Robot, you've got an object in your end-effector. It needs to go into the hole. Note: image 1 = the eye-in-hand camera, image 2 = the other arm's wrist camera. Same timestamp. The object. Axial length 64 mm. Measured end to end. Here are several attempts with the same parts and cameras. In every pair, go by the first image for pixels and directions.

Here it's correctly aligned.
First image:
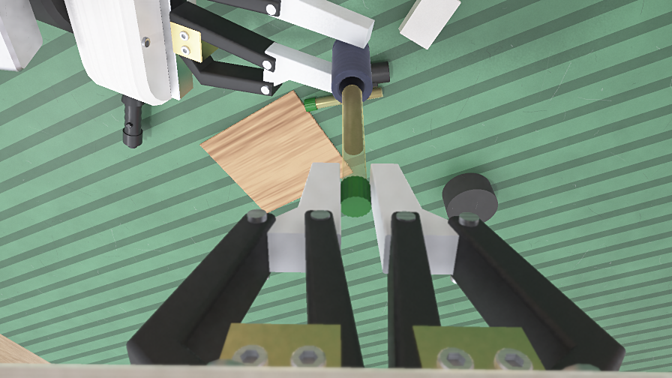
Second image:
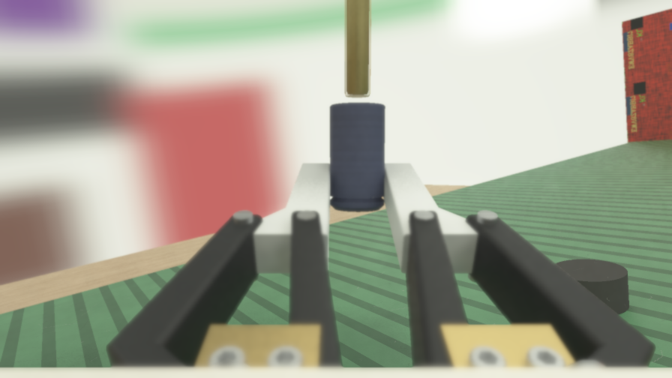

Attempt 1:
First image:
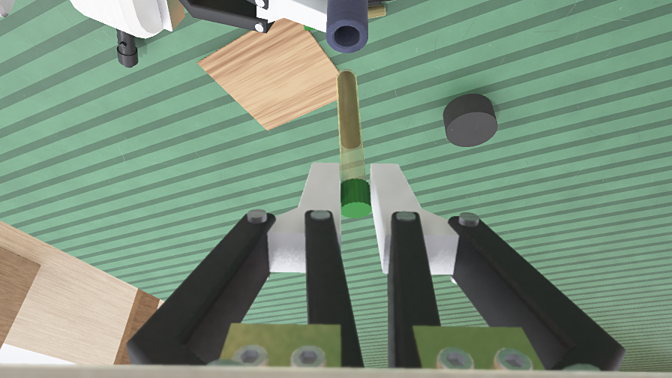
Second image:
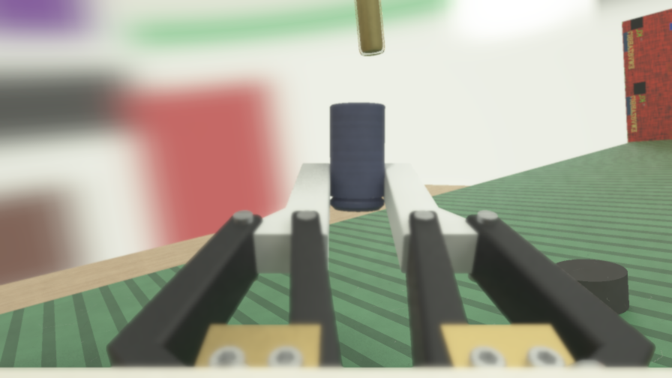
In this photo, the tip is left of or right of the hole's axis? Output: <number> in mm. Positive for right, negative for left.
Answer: 0
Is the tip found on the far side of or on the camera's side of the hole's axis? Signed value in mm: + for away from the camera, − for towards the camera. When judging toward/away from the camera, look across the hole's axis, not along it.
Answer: 5
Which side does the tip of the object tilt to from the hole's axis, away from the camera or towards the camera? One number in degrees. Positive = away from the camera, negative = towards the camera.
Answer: 5
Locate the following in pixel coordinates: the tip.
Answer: (346, 75)
